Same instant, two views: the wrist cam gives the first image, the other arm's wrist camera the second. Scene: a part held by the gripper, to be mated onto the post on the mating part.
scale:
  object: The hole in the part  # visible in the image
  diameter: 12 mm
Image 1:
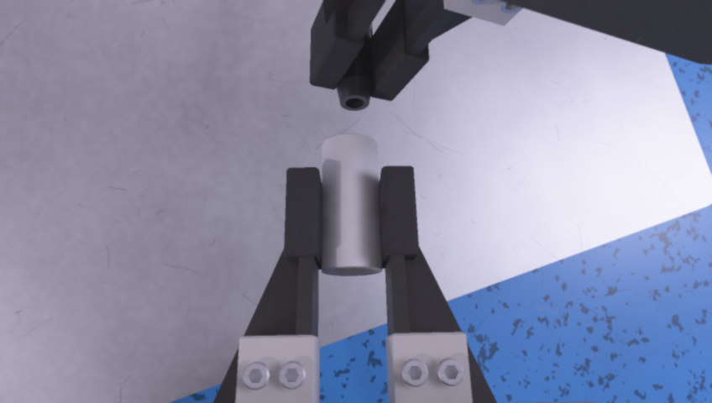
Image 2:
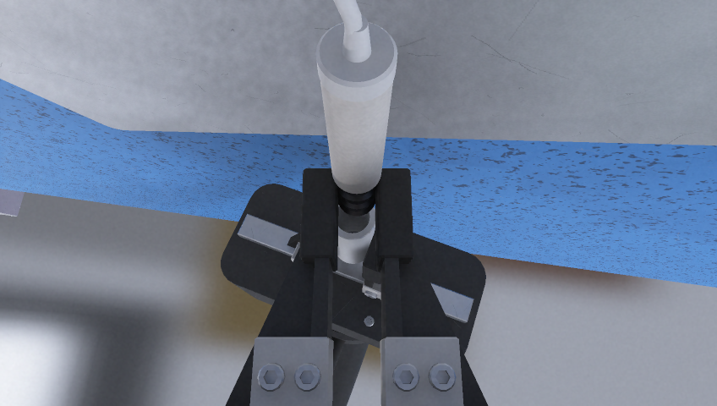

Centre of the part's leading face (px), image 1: (349, 145)
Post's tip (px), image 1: (354, 103)
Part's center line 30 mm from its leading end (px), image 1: (351, 244)
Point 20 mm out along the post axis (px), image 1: (355, 163)
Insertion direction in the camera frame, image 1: [-0.02, -0.95, 0.32]
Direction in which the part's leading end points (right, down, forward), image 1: [-0.02, -0.95, 0.32]
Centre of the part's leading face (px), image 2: (352, 216)
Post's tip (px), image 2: (356, 204)
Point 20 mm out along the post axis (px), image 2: (356, 224)
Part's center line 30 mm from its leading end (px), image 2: (353, 240)
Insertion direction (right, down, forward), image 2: [0.00, -0.35, -0.94]
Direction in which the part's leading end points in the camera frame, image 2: [0.00, -0.35, -0.94]
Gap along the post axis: 14.2 mm
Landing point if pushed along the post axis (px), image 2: (352, 202)
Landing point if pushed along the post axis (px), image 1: (349, 103)

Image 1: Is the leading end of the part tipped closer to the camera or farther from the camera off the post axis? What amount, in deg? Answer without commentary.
0.0°

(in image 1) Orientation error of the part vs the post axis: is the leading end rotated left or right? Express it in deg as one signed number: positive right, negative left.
0.0
